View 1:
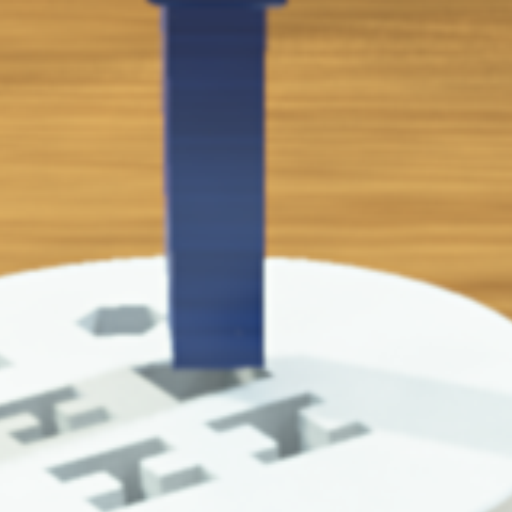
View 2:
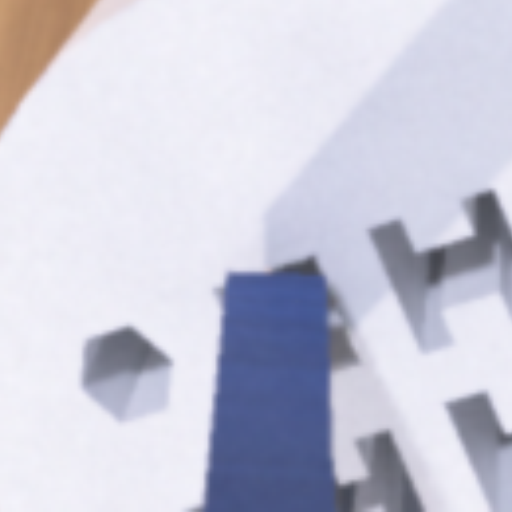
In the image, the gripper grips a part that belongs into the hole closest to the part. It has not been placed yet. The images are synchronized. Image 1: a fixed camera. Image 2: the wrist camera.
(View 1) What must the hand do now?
Swing the part's tail end 4° left and 8° to the far side, pivoting on its tip. Turn it 26° counterclockwise, as seen from its tail end. Shift the part 2.4 mm left and 1.3 mm to the near side. Then guide it straight in.
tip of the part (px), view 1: (215, 345)
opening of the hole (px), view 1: (201, 371)
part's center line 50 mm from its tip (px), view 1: (213, 41)
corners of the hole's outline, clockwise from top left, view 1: (133, 368), (220, 344), (269, 375), (182, 400)
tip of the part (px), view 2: (274, 323)
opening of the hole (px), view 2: (287, 325)
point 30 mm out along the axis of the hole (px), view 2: (246, 492)
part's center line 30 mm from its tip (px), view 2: (269, 481)
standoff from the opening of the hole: 3.6 mm
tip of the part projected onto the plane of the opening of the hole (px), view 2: (278, 306)
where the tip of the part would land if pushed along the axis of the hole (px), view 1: (217, 367)
